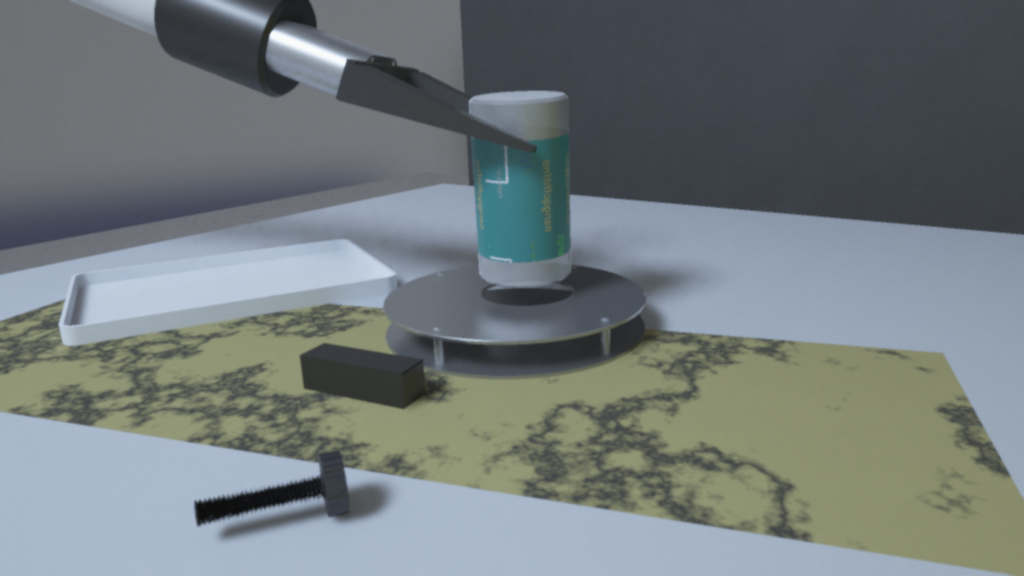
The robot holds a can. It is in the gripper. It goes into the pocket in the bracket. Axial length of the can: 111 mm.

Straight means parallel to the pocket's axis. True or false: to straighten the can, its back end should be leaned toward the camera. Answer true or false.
false
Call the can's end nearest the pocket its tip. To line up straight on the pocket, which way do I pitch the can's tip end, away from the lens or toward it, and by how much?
Toward the lens, 3°
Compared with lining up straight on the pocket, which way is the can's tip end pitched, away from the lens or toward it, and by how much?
Away from the lens, 3°
